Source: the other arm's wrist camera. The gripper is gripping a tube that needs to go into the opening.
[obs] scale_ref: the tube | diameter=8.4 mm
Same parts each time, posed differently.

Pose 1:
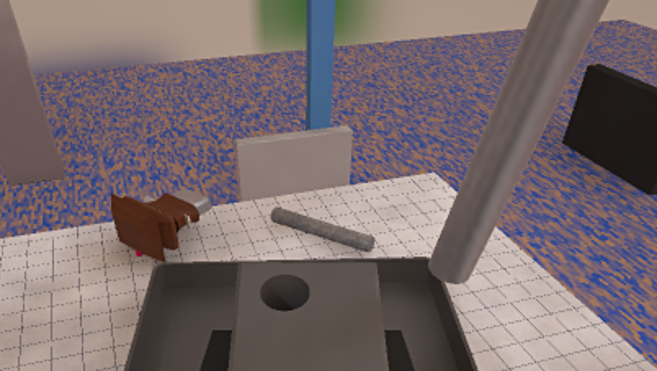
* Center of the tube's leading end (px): [449, 269]
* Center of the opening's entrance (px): [284, 292]
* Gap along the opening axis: 5 mm

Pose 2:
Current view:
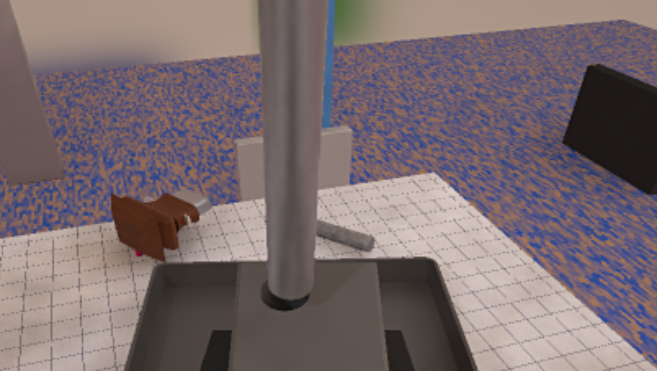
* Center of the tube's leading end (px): [290, 283]
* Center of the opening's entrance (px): [284, 292]
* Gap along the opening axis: 7 mm

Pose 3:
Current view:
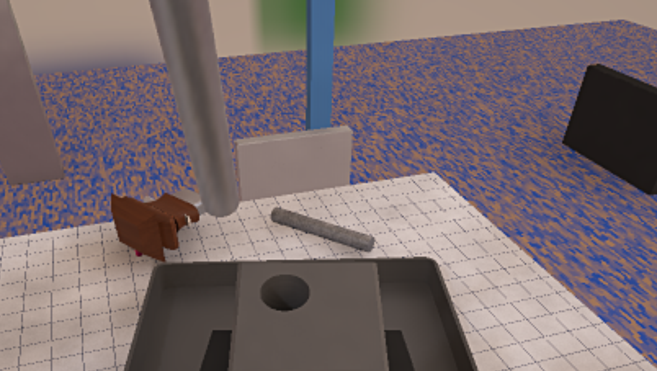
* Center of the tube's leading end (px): [220, 201]
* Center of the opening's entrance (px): [284, 292]
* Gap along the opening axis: 2 mm

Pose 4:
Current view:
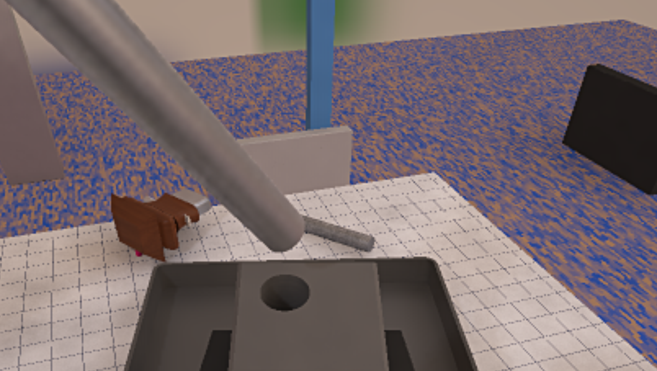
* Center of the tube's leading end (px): [284, 231]
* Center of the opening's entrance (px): [284, 292]
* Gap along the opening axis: 13 mm

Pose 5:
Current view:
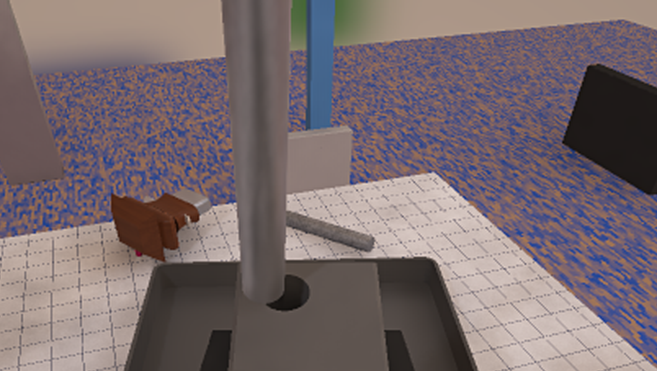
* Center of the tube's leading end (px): [263, 287]
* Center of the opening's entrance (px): [284, 292]
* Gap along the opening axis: 0 mm

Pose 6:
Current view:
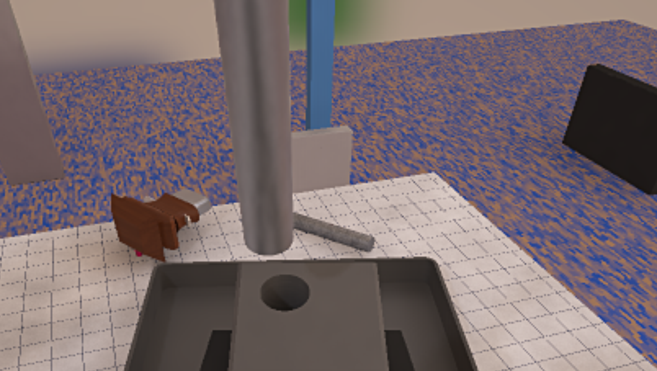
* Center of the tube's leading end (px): [268, 237]
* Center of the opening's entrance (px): [284, 292]
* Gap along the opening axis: 18 mm

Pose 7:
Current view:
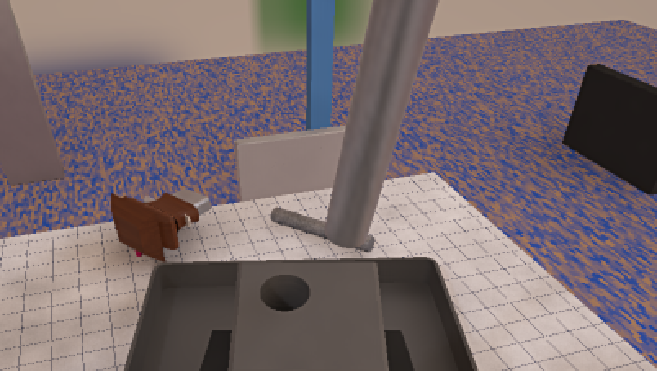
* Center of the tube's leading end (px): [345, 232]
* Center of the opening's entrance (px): [284, 292]
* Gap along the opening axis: 10 mm
